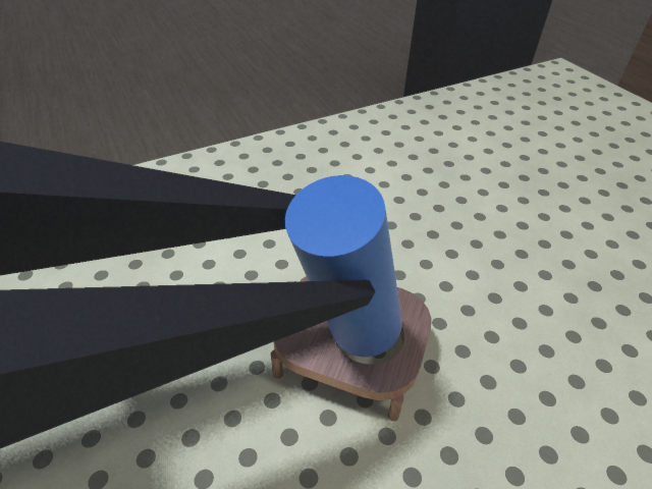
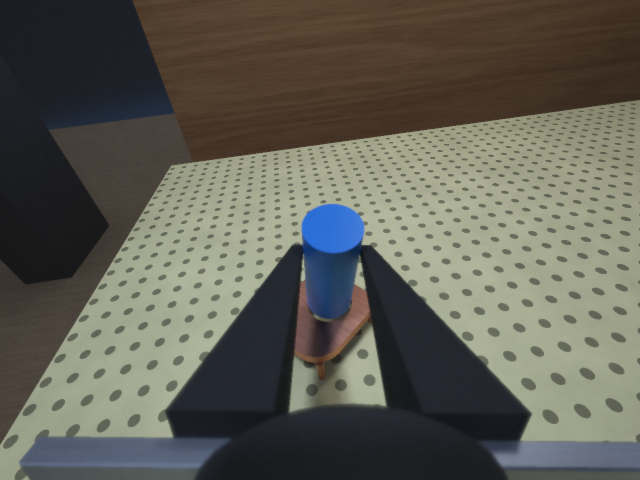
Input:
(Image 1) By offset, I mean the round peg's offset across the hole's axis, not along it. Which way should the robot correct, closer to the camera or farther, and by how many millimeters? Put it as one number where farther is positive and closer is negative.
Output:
+1.0 mm
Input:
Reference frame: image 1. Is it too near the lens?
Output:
Yes
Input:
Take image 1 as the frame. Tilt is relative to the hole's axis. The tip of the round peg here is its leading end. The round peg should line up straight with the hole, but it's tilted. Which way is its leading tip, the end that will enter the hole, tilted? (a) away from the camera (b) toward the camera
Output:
a
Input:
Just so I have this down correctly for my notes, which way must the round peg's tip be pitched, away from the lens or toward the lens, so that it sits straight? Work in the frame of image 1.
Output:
Toward
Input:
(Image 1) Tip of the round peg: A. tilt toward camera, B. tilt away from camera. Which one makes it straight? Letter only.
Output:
A
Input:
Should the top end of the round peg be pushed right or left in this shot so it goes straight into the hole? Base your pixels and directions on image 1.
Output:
Right.
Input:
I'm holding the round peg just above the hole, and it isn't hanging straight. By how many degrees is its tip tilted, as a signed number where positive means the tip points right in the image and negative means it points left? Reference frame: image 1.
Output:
10°
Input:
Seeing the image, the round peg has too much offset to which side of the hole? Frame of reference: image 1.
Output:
The left
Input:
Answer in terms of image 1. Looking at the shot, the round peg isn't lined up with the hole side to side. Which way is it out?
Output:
Left
